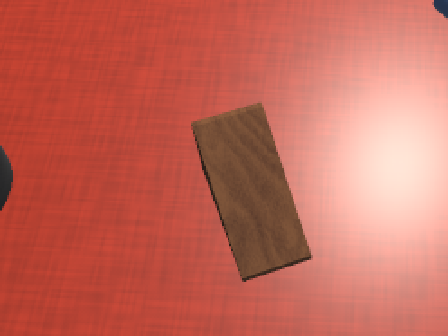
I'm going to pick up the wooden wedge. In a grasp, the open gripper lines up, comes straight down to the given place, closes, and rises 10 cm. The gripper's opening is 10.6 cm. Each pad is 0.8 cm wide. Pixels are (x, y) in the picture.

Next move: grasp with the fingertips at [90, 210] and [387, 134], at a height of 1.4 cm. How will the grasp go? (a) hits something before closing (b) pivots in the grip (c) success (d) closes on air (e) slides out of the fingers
c
